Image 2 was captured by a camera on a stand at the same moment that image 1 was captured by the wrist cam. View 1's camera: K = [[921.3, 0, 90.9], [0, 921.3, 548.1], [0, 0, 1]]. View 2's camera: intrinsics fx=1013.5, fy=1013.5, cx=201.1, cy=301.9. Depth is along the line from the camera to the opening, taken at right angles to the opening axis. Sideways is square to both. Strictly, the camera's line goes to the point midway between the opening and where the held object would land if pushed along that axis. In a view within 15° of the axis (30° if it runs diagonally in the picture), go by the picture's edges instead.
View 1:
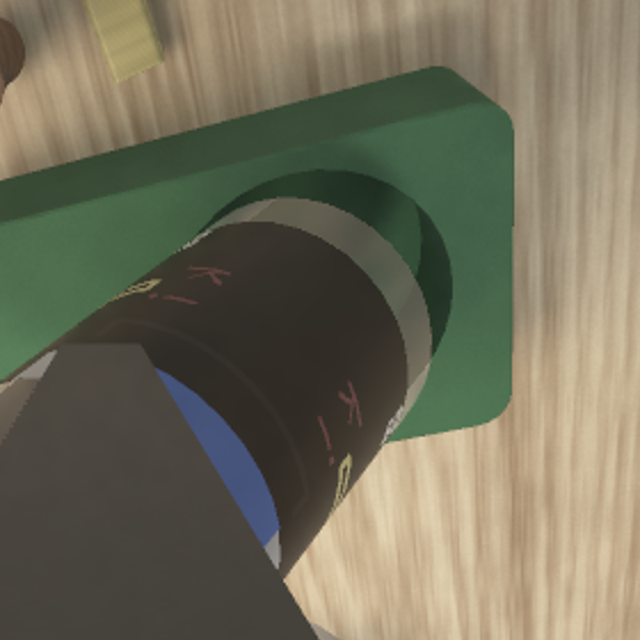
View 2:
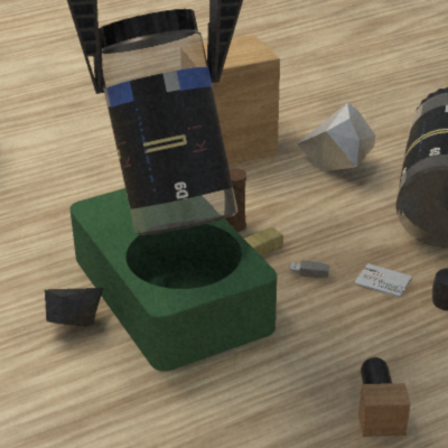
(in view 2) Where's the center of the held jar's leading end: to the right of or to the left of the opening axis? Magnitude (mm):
Right, 3 mm

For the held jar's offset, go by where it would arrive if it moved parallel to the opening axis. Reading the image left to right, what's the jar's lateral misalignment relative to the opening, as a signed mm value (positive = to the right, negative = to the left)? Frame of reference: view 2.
+3 mm

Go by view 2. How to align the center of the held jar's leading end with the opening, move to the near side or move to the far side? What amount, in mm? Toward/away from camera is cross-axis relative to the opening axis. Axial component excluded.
Near side, 5 mm

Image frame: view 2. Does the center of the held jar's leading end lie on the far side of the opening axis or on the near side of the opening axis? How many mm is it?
Far side, 5 mm

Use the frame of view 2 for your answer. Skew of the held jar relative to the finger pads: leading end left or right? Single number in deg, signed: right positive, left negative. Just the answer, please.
+6

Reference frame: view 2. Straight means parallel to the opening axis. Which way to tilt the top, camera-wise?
Toward the camera.

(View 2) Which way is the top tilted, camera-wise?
Away from the camera.

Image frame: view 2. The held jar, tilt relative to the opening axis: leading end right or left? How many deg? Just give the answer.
Right, 10°

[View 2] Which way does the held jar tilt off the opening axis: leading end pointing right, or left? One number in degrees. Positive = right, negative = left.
+10
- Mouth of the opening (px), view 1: (307, 314)
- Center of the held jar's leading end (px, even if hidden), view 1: (299, 330)
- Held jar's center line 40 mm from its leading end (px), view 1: (220, 408)
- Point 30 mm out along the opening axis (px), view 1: (324, 366)
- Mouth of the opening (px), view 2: (183, 253)
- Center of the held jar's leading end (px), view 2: (187, 224)
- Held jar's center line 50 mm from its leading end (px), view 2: (170, 144)
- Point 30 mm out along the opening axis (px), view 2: (182, 213)
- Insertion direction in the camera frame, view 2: [0.02, 0.79, 0.62]
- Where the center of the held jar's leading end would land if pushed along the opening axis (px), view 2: (188, 248)
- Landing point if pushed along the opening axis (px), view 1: (290, 300)
